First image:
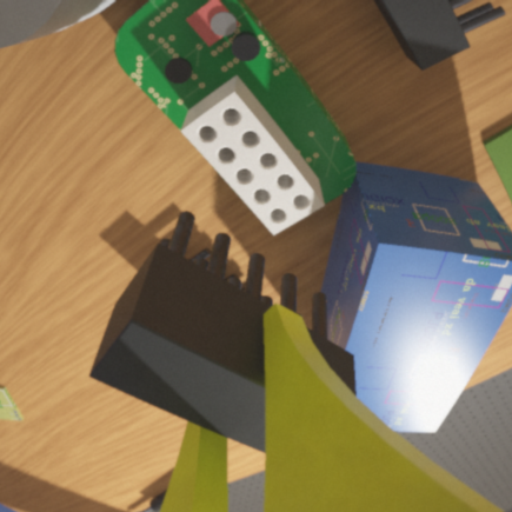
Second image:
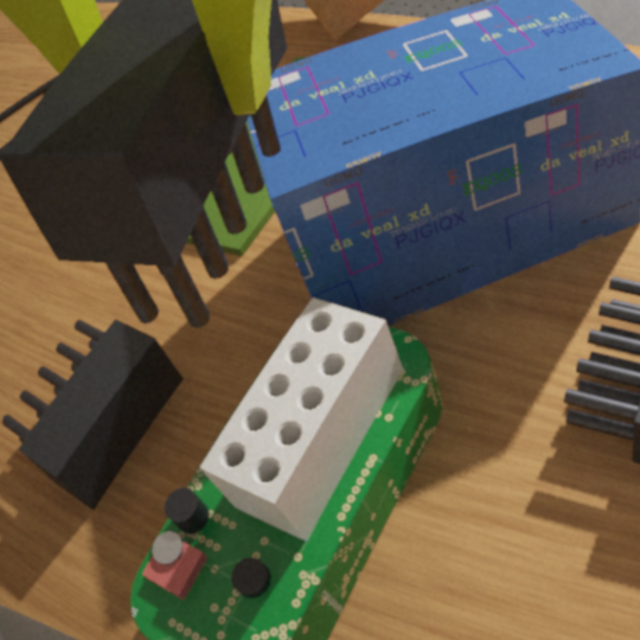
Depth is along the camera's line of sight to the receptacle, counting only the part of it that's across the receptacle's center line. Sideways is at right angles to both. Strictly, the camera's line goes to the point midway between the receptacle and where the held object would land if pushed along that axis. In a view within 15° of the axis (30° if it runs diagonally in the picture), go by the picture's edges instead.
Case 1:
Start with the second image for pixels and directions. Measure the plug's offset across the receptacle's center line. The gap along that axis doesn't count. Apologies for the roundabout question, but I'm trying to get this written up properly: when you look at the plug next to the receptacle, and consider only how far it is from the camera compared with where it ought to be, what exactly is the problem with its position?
It's too close to the camera

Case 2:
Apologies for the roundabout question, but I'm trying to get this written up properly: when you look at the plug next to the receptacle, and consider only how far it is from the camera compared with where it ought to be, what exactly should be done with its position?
Move it farther from the camera

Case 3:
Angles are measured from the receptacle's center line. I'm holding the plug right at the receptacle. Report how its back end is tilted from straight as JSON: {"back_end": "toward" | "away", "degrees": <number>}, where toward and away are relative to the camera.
{"back_end": "toward", "degrees": 4}

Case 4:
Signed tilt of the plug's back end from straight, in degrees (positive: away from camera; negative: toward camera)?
-4°

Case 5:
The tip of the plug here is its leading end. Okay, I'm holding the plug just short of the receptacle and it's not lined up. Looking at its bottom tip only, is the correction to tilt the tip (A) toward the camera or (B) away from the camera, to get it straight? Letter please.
A

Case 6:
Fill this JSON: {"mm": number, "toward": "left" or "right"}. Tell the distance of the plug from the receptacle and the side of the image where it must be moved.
{"mm": 1.0, "toward": "left"}

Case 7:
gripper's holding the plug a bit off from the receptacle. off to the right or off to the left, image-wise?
to the right

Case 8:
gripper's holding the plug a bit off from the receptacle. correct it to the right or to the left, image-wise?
to the left

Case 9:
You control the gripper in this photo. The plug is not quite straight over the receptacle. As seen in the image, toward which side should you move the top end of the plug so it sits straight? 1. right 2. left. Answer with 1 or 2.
2

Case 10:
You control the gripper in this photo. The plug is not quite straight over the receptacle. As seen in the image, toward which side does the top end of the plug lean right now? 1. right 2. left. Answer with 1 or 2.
1

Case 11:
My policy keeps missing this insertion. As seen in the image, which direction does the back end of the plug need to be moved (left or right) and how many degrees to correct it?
Left, 2 degrees

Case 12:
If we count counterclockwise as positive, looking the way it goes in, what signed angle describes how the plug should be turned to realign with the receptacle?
-18°
